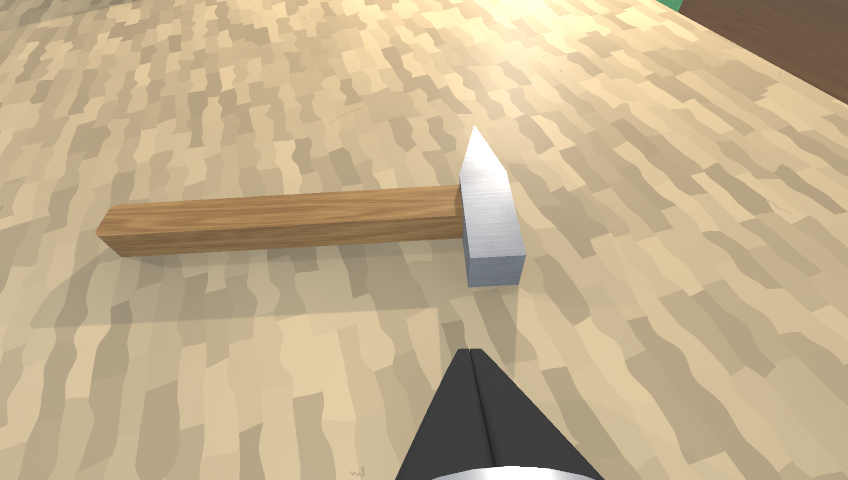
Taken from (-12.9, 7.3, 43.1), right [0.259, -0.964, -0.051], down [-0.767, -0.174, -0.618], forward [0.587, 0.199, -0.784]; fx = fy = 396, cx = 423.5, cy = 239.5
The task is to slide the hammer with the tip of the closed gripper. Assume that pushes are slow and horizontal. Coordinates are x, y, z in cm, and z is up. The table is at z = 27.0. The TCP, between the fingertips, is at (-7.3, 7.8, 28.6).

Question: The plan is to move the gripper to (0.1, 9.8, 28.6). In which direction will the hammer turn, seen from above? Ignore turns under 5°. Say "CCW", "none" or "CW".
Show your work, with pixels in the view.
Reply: The push goes from (469, 363) to (458, 211).
In the view, it goes mostly up.
The center of mass is at (461, 212). Projected to the push's height, it's at (461, 206).
The push's line passes through the center of mass.
Pushing up, through the center of mass, slides it with almost no turn.
Answer: none
